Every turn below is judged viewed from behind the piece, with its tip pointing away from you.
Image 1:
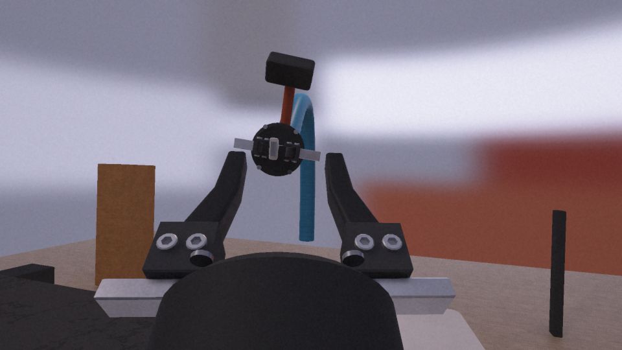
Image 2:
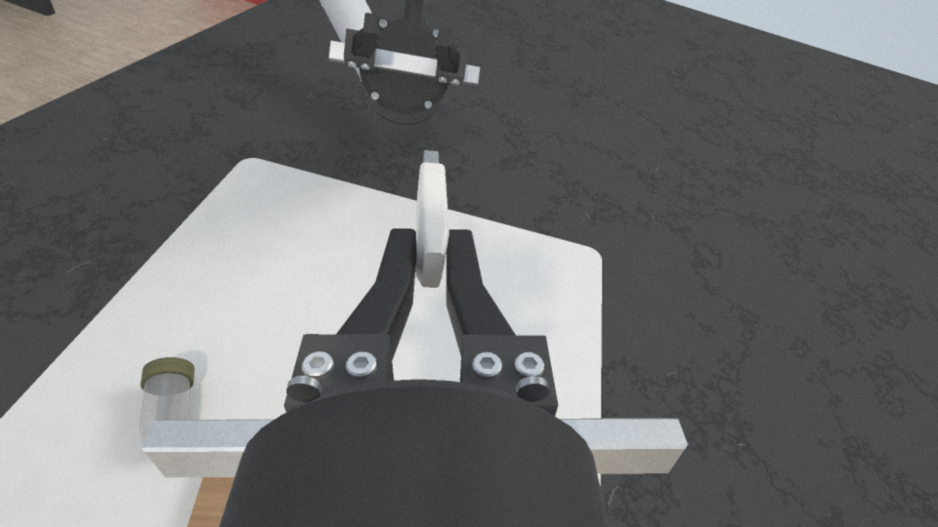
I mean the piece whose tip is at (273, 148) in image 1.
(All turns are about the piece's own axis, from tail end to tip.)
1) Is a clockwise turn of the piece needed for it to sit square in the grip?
No
